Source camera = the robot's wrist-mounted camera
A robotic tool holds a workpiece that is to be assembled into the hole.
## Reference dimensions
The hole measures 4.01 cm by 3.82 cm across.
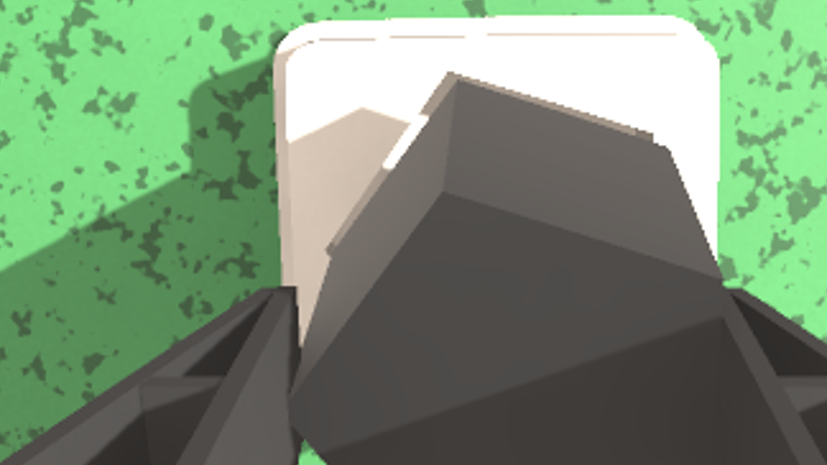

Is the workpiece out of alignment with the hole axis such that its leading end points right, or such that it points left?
Right
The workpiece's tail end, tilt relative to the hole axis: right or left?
Left
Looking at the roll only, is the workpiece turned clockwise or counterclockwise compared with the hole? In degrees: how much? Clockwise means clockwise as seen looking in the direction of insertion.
0°
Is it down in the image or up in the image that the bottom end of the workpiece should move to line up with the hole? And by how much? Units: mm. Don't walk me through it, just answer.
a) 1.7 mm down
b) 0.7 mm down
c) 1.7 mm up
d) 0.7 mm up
b
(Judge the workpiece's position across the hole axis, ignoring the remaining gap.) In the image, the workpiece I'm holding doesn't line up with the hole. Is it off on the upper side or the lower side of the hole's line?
upper
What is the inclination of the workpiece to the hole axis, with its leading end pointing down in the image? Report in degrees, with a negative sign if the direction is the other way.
-9
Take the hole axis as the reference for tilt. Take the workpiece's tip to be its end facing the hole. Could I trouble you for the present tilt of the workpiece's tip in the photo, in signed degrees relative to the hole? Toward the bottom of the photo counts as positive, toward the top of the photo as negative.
-9°
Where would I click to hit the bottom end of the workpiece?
(516, 250)
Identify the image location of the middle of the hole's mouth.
(508, 243)
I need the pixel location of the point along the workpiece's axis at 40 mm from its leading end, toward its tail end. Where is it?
(521, 409)
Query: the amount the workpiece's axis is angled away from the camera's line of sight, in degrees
19°
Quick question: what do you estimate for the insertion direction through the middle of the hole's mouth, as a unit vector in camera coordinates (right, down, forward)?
[-0.11, -0.29, 0.95]
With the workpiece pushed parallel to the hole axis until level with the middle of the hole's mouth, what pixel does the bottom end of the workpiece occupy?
(508, 237)
